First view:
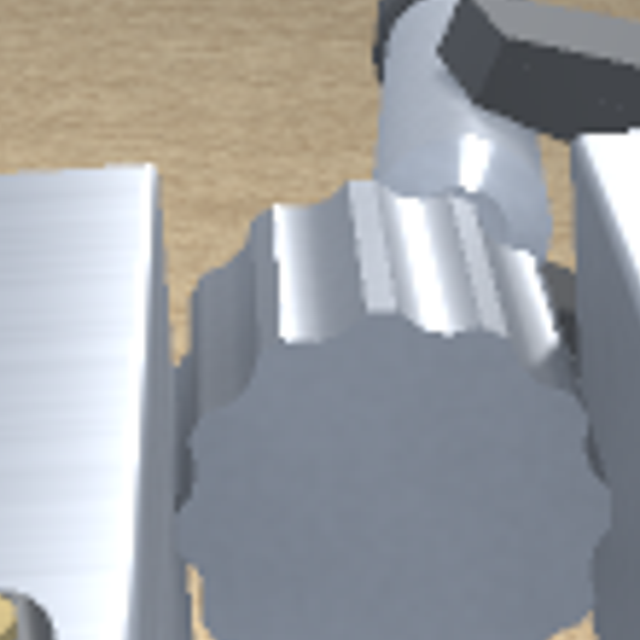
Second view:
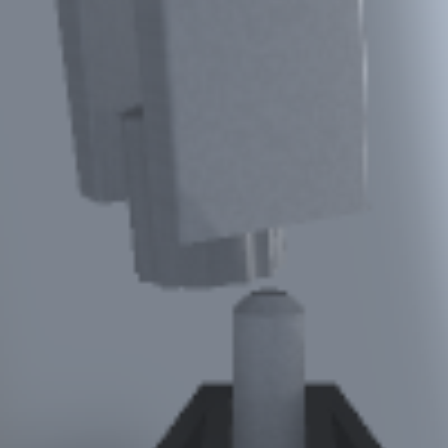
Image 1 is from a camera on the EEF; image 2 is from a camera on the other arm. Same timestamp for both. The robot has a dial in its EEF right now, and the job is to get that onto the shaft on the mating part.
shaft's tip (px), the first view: (460, 235)
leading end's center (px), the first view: (371, 367)
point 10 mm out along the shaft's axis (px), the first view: (461, 280)
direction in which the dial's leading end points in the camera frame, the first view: [0.03, -0.28, 0.96]
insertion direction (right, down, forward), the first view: [0.09, -0.18, 0.98]
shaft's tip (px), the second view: (268, 293)
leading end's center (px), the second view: (211, 268)
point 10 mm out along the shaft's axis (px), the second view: (268, 205)
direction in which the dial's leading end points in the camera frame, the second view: [0.07, 0.95, 0.30]
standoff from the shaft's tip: 2.6 mm
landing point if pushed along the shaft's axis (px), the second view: (211, 290)
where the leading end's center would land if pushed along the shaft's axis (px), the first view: (372, 354)
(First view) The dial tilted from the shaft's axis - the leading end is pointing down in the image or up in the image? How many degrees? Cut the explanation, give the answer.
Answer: 6 deg up
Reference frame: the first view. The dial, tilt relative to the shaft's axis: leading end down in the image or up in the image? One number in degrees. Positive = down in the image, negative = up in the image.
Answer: -6
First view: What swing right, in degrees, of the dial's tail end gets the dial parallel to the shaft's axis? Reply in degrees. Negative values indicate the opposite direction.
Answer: -4
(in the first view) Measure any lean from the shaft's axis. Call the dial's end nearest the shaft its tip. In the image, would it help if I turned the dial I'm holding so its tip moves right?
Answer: Yes
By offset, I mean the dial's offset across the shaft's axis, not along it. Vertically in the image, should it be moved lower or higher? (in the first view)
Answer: Higher
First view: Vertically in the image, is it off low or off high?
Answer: Low
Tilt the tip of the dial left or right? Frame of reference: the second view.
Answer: Left
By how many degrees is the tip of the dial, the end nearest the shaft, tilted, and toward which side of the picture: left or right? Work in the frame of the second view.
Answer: 4° to the right
